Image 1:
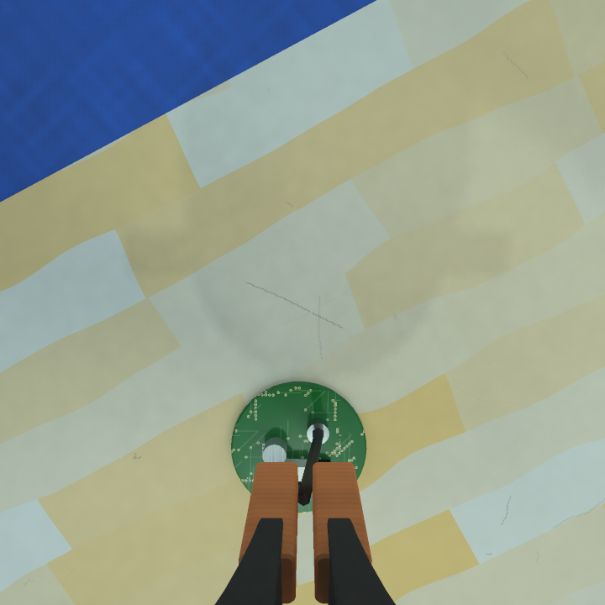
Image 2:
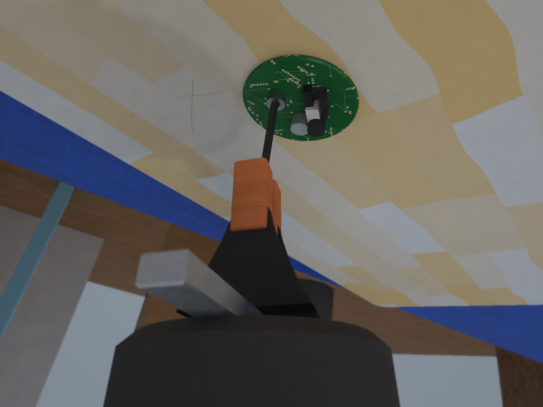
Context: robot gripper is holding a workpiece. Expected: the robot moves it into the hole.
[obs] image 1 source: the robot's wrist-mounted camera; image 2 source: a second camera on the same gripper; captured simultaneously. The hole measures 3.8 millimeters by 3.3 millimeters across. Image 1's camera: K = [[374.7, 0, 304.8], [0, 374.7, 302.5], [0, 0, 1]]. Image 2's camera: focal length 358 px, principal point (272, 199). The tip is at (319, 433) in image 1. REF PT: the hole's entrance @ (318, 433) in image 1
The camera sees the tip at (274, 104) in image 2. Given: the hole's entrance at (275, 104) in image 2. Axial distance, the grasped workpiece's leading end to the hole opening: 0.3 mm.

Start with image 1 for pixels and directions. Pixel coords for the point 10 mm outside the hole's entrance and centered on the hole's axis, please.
(319, 448)
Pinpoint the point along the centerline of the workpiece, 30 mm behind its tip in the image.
(307, 483)
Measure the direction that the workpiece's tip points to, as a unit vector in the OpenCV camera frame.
[0.14, -0.07, 0.99]
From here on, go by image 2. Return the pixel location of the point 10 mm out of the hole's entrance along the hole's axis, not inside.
(271, 124)
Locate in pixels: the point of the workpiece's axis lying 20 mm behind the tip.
(267, 149)
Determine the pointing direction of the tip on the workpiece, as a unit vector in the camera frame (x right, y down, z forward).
[0.14, -0.93, 0.34]
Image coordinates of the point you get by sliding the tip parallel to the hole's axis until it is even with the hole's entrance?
(274, 103)
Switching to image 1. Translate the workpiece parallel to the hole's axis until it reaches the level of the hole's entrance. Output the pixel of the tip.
(319, 432)
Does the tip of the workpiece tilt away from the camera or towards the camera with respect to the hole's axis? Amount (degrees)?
Away, 1°
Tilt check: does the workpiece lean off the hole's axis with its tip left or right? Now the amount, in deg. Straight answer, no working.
Right, 8°
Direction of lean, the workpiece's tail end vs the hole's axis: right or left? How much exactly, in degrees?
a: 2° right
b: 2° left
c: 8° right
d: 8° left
d
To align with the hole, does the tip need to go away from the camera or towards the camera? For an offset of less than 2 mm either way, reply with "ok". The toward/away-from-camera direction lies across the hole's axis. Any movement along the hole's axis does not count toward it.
ok
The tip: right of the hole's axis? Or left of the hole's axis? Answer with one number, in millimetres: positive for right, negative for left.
0.4
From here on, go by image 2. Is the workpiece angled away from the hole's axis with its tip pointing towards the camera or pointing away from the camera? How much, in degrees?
Towards, 8°
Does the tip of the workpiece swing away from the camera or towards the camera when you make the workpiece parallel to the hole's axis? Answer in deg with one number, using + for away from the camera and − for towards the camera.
8
